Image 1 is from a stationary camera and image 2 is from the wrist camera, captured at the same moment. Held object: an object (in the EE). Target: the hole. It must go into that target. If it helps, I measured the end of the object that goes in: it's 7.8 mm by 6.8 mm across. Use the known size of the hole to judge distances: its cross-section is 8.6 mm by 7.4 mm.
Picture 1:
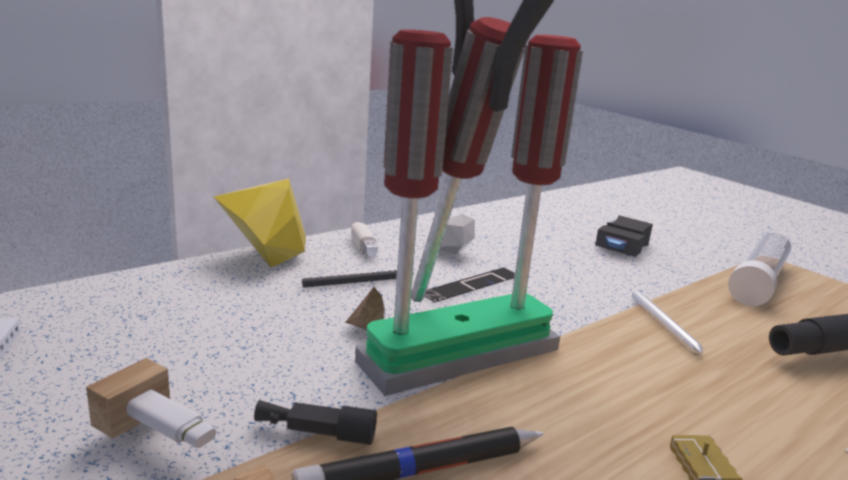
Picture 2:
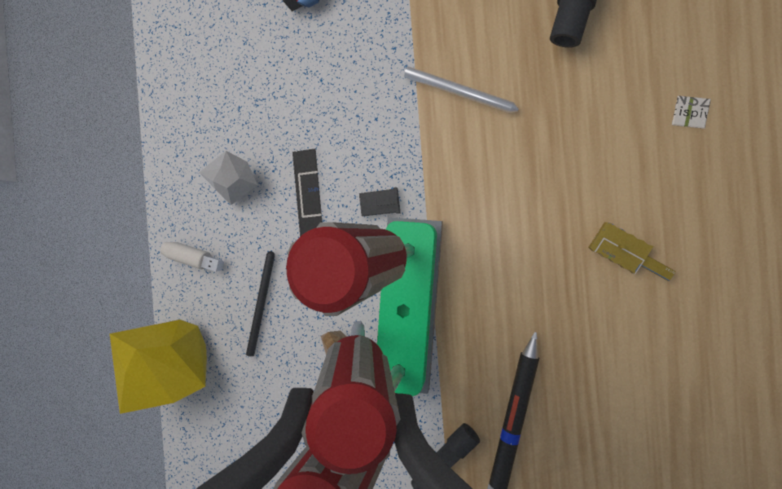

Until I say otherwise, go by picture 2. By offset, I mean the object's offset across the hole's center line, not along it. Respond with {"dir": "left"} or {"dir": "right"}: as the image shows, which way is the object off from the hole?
{"dir": "left"}
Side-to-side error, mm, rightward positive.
-27.4 mm
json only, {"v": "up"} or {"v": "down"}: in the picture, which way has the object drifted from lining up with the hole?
{"v": "down"}
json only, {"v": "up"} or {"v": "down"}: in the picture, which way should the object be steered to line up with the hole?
{"v": "up"}
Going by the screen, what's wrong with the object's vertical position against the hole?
It's low
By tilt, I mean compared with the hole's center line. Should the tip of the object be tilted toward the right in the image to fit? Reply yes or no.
yes
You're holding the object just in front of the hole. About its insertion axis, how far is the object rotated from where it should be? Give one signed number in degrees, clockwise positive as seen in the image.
+19°
